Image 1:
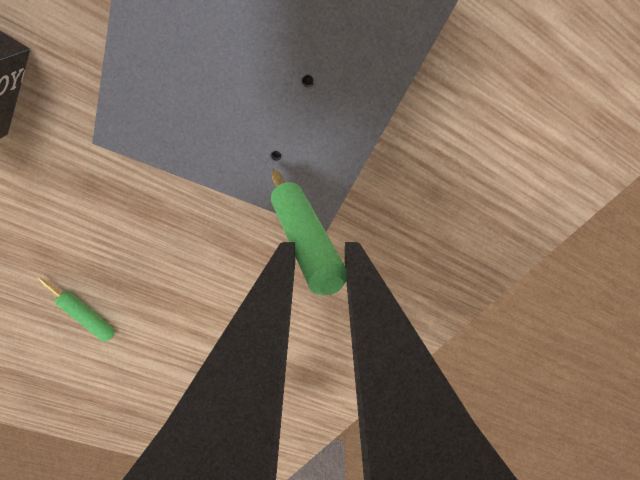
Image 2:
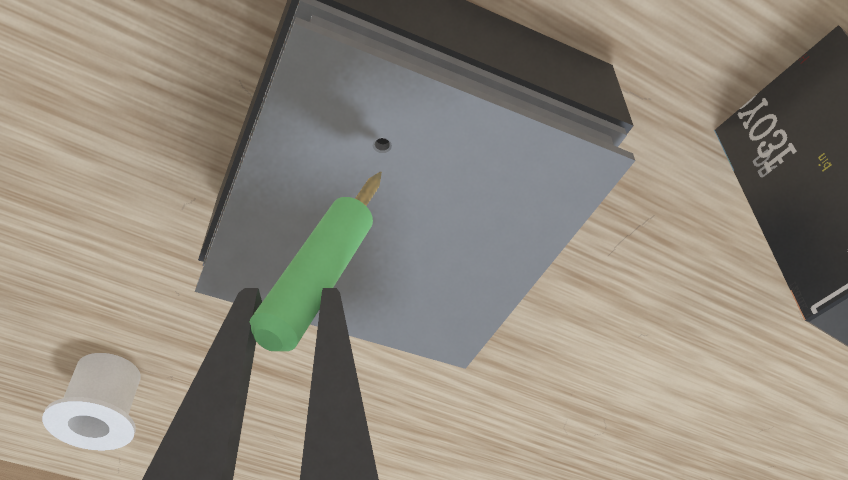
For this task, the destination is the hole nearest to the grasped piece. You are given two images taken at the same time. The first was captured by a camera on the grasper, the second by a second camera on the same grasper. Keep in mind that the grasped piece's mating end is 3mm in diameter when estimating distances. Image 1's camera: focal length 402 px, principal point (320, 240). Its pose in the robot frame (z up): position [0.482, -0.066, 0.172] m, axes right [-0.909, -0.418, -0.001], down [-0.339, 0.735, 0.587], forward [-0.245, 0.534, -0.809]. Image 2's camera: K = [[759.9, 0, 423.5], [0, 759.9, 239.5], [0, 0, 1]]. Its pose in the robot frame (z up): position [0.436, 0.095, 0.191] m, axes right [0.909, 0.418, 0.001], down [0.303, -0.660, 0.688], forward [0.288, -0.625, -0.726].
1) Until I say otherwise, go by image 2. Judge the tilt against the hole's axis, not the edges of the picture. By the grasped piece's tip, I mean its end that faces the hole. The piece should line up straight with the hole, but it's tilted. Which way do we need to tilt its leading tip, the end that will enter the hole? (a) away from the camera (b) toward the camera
b
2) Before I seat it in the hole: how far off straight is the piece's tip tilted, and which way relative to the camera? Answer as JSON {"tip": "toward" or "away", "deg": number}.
{"tip": "away", "deg": 2}
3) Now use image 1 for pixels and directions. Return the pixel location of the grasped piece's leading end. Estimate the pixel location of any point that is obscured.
(273, 169)
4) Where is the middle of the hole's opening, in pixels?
(276, 156)
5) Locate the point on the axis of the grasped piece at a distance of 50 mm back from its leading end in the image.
(324, 271)
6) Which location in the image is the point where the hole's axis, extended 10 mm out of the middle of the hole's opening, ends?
(273, 169)
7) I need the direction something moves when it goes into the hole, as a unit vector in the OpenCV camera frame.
[0.00, -0.59, 0.81]
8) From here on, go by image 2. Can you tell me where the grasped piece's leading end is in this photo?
(380, 172)
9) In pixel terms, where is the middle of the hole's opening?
(382, 145)
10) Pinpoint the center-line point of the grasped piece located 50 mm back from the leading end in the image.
(280, 321)
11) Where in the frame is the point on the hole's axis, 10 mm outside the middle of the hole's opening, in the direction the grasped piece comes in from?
(380, 171)
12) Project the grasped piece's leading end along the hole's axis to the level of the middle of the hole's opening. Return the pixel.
(382, 146)
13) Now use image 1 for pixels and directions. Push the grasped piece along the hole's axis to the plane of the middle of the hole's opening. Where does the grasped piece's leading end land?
(275, 156)
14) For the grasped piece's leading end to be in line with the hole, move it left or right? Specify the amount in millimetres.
Right, 0.1 mm
